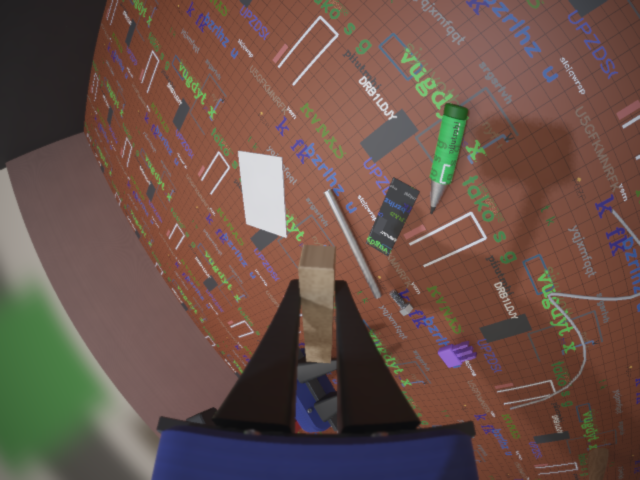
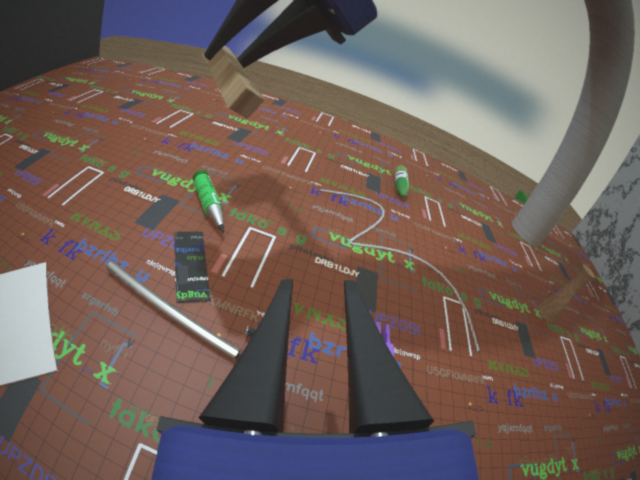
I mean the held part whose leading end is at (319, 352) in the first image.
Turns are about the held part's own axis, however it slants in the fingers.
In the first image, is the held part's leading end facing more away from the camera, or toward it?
away
